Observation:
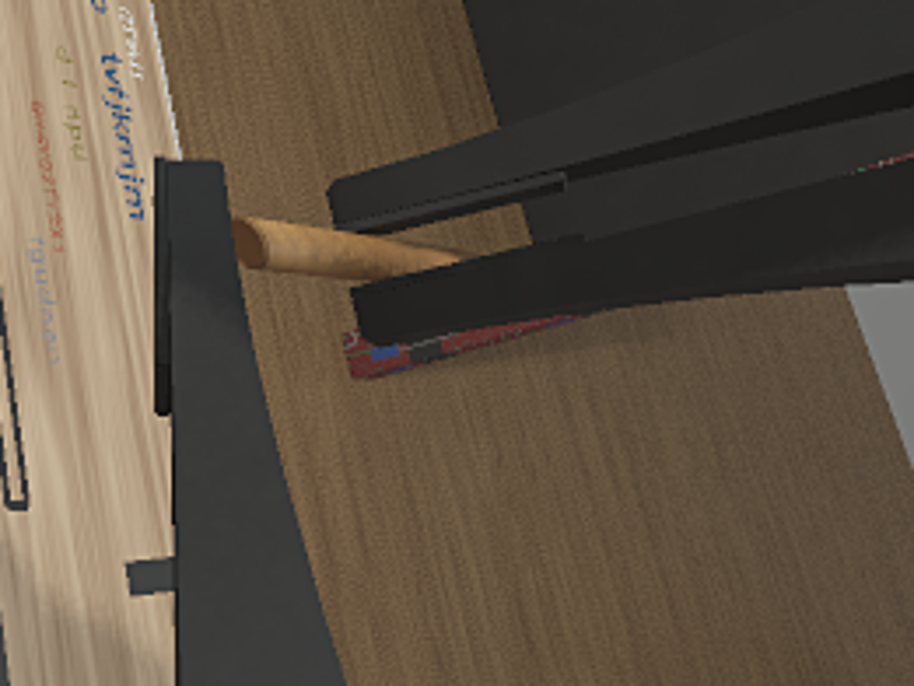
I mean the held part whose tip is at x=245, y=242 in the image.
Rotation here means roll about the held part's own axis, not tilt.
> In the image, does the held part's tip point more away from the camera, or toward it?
Toward
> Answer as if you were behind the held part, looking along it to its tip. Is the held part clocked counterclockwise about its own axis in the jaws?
No
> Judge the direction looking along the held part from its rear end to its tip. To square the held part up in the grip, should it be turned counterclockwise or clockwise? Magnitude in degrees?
Counterclockwise, 29.1°
